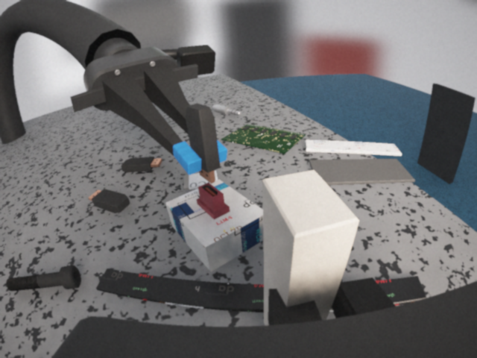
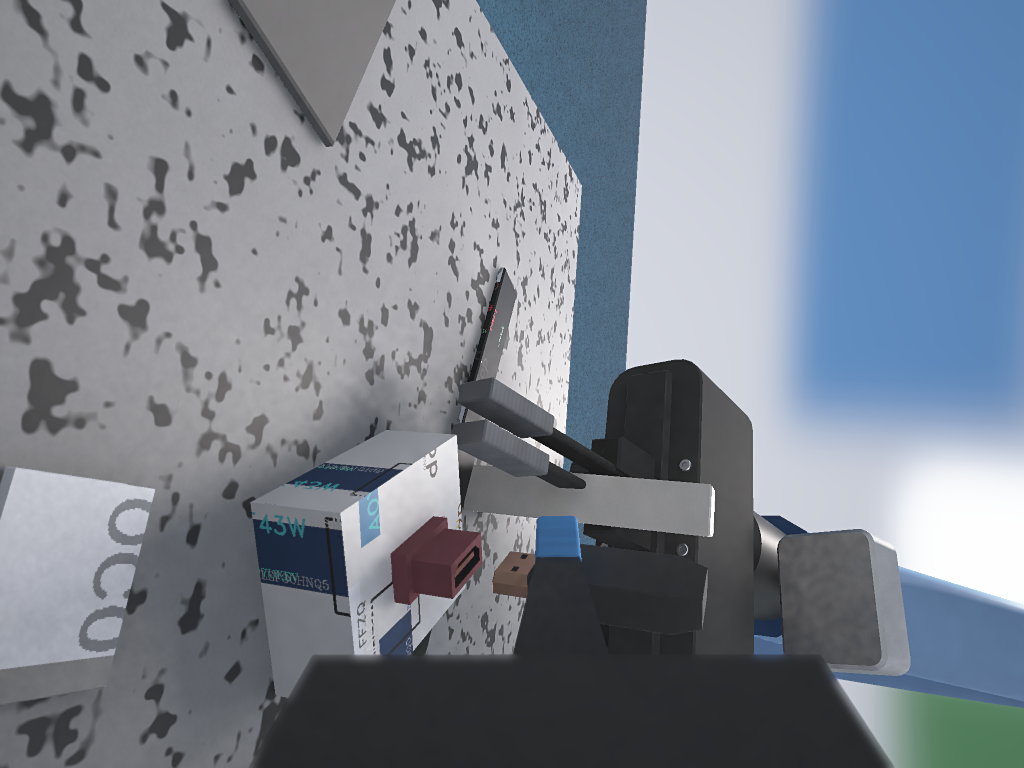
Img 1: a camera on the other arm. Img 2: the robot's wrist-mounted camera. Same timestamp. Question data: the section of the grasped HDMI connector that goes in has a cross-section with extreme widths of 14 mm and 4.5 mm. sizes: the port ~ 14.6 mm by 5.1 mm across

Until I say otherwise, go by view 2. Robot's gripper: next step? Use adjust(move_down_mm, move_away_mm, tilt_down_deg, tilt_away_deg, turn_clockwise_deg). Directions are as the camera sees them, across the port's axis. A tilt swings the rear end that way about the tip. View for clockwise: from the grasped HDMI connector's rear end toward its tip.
adjust(0.0, 0.0, 0, 0, 0)
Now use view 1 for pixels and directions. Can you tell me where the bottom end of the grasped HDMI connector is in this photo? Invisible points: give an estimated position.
(208, 178)
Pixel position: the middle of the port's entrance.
(210, 190)
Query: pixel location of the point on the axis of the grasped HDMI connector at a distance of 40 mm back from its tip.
(199, 115)
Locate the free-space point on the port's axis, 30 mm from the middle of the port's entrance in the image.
(203, 147)
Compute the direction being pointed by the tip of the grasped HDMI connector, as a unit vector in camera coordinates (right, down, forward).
[0.07, 0.85, 0.52]
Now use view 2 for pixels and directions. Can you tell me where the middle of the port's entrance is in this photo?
(467, 564)
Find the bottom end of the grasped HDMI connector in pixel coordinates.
(502, 569)
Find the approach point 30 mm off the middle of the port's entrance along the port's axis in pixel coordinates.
(591, 581)
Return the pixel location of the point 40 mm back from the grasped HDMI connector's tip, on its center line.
(679, 593)
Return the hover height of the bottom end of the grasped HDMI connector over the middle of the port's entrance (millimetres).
8.9 mm
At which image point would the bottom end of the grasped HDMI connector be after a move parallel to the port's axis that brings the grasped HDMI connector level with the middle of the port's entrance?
(467, 564)
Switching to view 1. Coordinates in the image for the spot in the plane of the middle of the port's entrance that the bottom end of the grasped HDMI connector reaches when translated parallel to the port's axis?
(210, 190)
